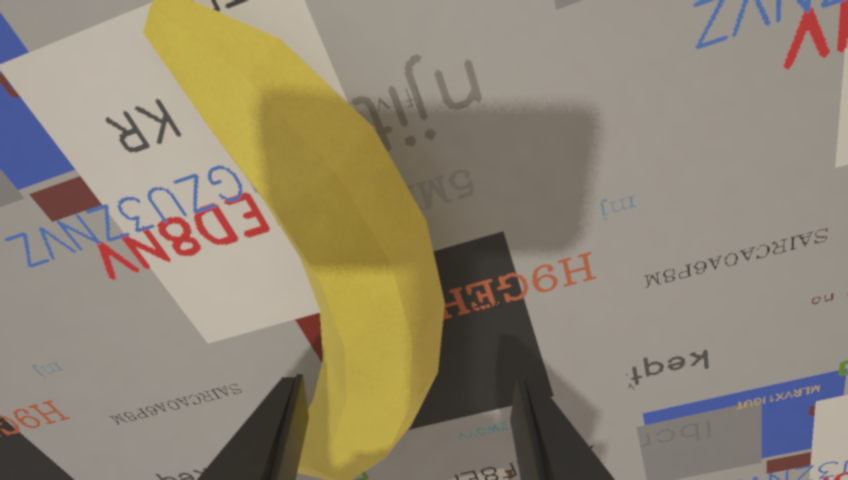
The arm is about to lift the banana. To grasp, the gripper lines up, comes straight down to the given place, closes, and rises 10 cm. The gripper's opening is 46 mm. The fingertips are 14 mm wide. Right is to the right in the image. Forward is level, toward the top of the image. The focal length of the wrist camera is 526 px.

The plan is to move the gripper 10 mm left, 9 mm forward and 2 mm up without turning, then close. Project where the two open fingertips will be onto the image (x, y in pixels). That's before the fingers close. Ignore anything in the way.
[250, 372] and [469, 374]

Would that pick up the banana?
No

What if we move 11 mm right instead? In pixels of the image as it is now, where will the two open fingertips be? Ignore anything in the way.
[354, 395] and [560, 397]

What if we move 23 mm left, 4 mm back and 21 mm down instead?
[233, 343] and [410, 346]

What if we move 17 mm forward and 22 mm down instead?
[314, 274] and [505, 277]

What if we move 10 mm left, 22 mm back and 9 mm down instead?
[284, 428] and [462, 430]
